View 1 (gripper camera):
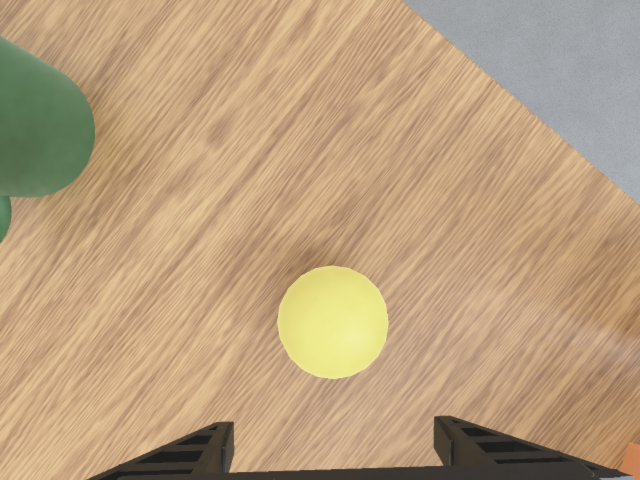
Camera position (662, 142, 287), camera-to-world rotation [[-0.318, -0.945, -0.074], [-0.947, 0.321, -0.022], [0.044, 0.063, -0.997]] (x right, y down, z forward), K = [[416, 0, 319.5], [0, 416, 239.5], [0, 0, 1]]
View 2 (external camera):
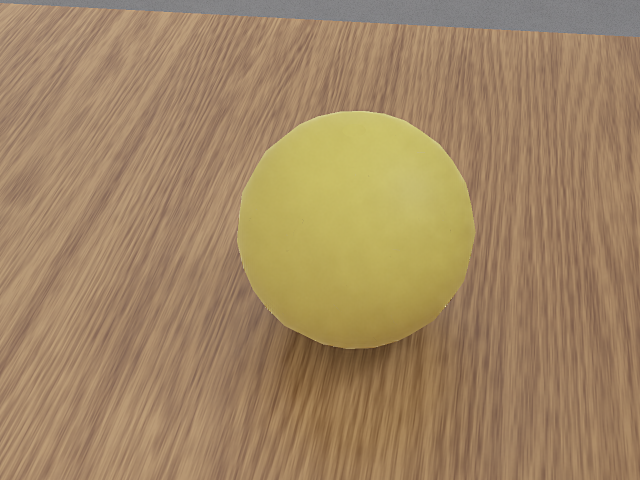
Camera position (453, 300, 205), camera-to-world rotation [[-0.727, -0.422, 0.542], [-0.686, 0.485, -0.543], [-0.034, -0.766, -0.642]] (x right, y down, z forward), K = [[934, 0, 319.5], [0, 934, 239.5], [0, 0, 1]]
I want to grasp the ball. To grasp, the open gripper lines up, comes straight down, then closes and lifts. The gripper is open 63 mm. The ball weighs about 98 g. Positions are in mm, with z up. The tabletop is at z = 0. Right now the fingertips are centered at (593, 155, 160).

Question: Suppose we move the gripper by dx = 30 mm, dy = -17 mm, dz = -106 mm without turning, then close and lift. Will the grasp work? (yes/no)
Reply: no

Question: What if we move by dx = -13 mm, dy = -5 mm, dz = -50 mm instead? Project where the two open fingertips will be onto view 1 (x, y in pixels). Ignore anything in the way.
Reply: (273, 399) and (416, 396)

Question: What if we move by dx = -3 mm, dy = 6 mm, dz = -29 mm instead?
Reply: (232, 409) and (396, 404)

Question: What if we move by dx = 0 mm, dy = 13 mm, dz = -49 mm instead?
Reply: (224, 385) and (370, 382)

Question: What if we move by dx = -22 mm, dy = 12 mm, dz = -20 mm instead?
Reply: (231, 472) and (402, 466)

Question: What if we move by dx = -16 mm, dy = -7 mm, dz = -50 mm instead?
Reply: (281, 402) and (424, 399)

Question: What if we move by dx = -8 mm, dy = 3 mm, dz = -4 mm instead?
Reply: (236, 456) and (429, 451)

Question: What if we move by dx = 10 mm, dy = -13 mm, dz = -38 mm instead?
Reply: (271, 354) and (426, 351)
